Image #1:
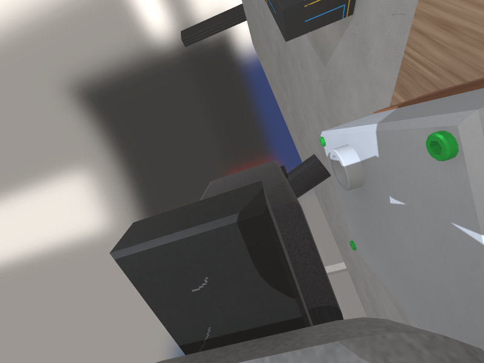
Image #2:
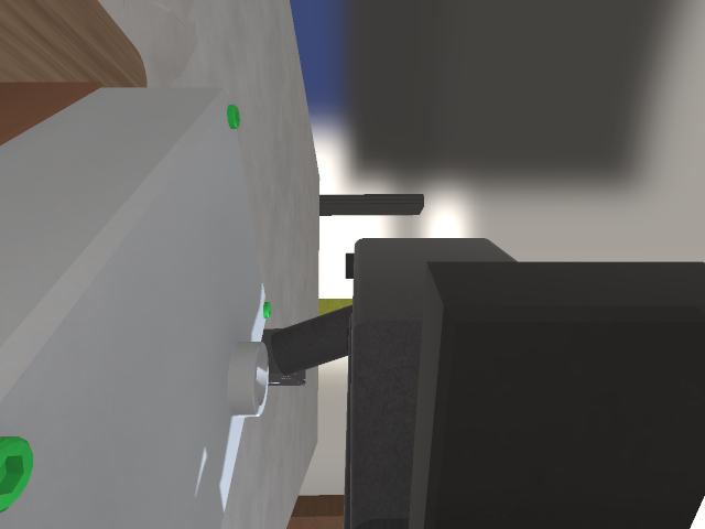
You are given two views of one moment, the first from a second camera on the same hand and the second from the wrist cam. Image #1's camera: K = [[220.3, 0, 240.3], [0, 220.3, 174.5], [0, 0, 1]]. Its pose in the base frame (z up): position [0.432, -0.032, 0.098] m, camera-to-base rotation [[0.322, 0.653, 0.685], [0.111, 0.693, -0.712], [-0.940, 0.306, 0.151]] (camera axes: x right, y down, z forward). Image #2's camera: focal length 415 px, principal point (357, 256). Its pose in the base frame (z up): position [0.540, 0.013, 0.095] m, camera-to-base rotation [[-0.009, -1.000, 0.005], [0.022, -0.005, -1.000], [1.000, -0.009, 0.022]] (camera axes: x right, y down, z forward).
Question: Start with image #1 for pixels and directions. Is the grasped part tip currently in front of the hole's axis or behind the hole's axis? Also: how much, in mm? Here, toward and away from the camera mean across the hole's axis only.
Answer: 10 mm behind
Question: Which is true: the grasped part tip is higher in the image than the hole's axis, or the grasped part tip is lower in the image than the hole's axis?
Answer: higher
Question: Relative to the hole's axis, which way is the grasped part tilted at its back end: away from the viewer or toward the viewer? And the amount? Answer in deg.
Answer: 9.9 degrees away
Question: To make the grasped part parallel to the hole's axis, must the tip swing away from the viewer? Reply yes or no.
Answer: yes
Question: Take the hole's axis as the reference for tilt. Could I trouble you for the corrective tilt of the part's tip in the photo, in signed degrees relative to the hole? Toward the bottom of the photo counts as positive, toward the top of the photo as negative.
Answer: +18.1°
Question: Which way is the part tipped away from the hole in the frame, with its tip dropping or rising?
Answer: rising
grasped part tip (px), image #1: (322, 164)
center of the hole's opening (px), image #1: (338, 170)
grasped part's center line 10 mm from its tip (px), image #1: (304, 177)
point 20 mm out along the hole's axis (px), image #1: (293, 184)
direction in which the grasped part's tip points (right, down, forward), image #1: [0.76, -0.59, -0.28]
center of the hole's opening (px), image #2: (261, 378)
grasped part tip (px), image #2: (281, 353)
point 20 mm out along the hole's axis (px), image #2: (338, 376)
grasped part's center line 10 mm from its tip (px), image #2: (313, 342)
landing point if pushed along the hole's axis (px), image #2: (268, 353)
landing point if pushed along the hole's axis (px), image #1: (330, 162)
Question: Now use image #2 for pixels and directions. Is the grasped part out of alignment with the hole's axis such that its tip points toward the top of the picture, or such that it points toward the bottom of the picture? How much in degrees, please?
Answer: 16.6 degrees down
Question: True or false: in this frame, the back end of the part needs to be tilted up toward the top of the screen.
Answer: False
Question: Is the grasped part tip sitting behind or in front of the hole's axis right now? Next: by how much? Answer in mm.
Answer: 8 mm behind
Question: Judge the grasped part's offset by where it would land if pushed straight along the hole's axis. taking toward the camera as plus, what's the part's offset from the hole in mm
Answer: -8 mm
